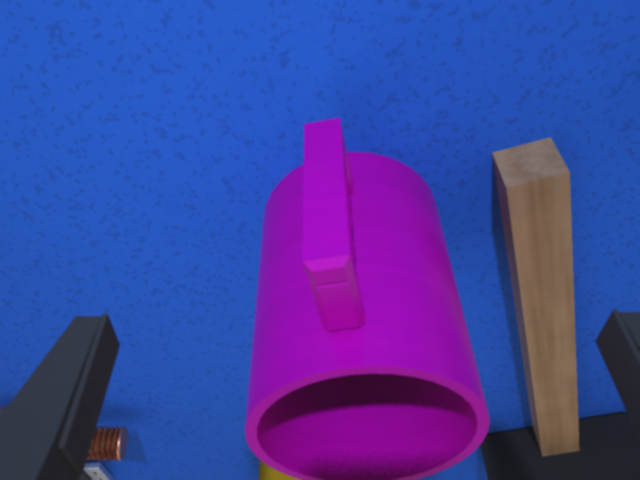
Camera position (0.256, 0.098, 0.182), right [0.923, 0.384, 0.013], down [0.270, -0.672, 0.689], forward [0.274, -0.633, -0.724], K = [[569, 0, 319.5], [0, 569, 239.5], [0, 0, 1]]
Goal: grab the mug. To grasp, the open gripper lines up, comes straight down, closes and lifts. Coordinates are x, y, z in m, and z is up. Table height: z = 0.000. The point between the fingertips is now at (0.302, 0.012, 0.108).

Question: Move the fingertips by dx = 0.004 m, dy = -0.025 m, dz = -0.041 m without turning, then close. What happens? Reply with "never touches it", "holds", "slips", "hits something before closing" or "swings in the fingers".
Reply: holds

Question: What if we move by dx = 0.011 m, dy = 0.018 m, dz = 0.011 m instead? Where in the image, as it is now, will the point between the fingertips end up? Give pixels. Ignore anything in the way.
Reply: (458, 332)

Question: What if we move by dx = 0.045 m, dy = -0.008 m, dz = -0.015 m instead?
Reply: (497, 337)

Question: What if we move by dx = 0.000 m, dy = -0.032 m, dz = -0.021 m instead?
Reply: (306, 331)

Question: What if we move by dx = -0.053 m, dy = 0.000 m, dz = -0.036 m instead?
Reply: (143, 150)

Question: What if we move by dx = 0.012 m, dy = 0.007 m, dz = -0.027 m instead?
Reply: (409, 233)

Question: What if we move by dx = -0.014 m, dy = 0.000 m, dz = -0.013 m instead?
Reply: (298, 267)

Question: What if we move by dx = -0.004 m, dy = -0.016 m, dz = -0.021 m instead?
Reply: (314, 293)
